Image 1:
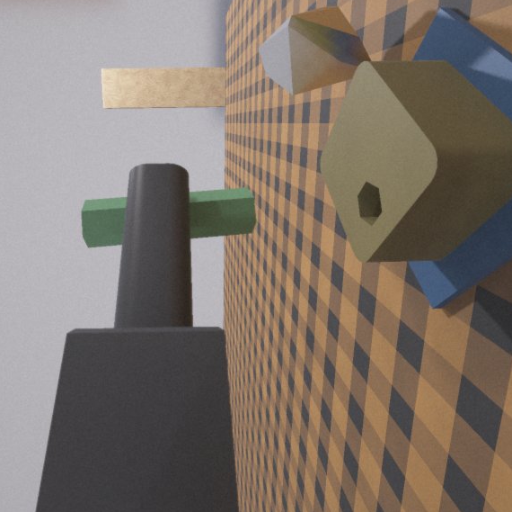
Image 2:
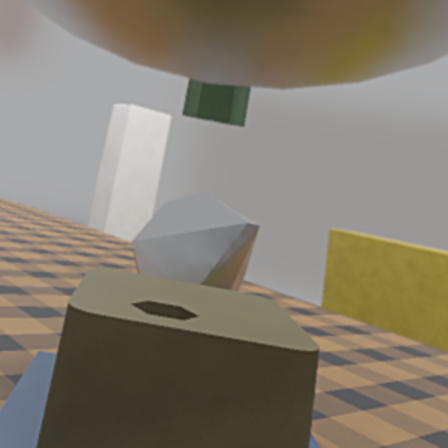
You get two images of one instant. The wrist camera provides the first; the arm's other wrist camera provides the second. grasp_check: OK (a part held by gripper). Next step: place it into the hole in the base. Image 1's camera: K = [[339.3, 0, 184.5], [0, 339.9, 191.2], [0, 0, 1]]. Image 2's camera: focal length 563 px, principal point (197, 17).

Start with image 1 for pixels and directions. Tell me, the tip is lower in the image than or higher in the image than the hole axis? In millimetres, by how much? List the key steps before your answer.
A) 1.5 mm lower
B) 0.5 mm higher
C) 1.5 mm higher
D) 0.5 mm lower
Tip at (249, 210), hole at (369, 203)
Gap along the axis ≈ 43.3 mm
Pushed straight in, it lands at (378, 207)
Its miss has a component of 4.4 px down in the image
Scale that way ≈ 2.92 px/mm
Offset = 4.4 / 2.92 = 1.5 mm
Final answer: A

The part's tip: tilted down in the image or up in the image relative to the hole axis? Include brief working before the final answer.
Tip at (249, 210)
50 mm back along its center line: (97, 222)
If it were straight, that would be at (99, 213)
The difference has a component of 9.4 px down in the image
At about 3.07 px/mm, that's 9.4 / 3.07 = 3.1 mm
Its back end leans asin(3.1 / 50) = 4° that way, so its tip points up in the image
Final answer: up

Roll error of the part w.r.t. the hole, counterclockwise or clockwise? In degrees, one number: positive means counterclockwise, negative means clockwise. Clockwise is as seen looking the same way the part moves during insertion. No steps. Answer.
-6

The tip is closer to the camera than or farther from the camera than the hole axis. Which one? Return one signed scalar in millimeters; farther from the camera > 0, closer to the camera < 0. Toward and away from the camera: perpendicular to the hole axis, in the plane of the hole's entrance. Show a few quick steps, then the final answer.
Image 1: tip at (249, 210), hole at (369, 203)
Image 2: tip at (212, 121), hole at (164, 310)
Let g be the gap along the axis, d the offset away from image 1's camera, and s the offset downward in image 1
s ≈ 1.5 mm
In image 1 it looks 35.1 mm out along the axis: 0.87 g + 0.49 d = 35.1
In image 2 it looks 3.5 mm across the axis (right is positive): -0.82 d - 0.57 s = 3.5
Solving: g = 43.3 mm, d = -5.3 mm
Final answer: -5.3

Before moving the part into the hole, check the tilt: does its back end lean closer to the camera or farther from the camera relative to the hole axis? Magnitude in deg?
closer, 3 degrees

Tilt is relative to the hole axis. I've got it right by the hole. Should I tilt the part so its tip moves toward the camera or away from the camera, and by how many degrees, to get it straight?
Tip toward the camera, 3°
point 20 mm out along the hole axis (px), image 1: (312, 204)
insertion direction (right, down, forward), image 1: [1.00, -0.02, 0.02]
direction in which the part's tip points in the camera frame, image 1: [0.99, -0.08, 0.08]
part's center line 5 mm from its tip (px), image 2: (216, 100)
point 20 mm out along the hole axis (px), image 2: (181, 218)
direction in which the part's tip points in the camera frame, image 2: [-0.19, 0.96, -0.20]
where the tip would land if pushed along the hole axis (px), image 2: (180, 317)

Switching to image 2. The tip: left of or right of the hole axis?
right

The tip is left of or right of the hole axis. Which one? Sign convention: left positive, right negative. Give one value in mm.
-3.6
